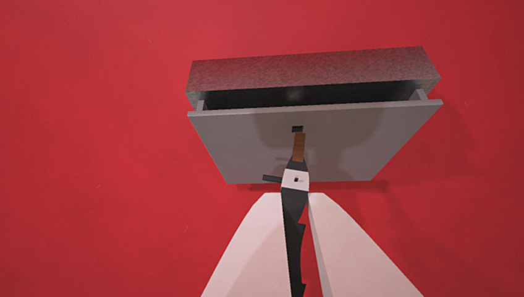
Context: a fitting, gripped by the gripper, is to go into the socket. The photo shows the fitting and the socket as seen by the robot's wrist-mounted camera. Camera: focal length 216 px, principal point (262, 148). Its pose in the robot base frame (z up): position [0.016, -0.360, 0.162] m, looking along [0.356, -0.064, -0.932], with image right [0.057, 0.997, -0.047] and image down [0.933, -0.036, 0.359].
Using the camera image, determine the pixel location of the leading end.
(299, 134)

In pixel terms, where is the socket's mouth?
(297, 129)

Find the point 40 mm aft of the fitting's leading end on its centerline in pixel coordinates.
(290, 221)

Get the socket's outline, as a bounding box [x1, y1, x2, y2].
[291, 125, 303, 132]

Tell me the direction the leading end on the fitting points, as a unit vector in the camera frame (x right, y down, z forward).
[0.17, -0.85, 0.50]

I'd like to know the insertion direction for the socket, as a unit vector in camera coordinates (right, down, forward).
[0.00, -0.86, 0.51]

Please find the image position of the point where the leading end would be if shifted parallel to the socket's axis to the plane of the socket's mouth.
(299, 127)

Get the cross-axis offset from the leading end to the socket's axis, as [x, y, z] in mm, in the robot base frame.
[1.0, -0.7, -0.8]

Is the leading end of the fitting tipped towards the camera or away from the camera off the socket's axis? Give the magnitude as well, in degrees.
Away, 2 degrees

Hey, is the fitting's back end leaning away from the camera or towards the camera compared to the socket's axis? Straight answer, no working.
Towards

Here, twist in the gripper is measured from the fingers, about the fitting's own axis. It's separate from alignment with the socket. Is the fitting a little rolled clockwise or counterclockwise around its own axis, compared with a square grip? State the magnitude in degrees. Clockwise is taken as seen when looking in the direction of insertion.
Unclear from this view: probably between 19 degrees clockwise and 24 degrees counterclockwise. A closer look or another angle would help.

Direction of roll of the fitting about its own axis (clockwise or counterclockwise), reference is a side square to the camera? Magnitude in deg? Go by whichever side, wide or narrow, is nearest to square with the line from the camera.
Hard to tell from this view: probably between 20 degrees clockwise and 23 degrees counterclockwise. I'd look again from closer, or from another side.

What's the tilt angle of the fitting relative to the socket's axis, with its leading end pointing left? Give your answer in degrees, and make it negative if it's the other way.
-10

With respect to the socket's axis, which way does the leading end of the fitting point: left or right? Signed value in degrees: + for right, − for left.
+10

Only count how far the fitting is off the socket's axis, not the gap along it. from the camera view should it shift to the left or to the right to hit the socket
to the left

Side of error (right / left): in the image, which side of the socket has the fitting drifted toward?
Right

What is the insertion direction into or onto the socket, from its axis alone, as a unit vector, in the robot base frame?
[-0.62, 0.00, -0.78]

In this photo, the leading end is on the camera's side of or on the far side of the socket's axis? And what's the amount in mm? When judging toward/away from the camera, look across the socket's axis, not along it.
Camera's side, 1 mm

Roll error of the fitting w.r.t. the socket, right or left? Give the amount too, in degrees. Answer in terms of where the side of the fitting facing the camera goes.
Can't tell exactly from this view: somewhere between 9 degrees left and 34 degrees right. I'd look again from closer, or from another side.

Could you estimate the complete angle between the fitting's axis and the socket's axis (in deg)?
10 degrees
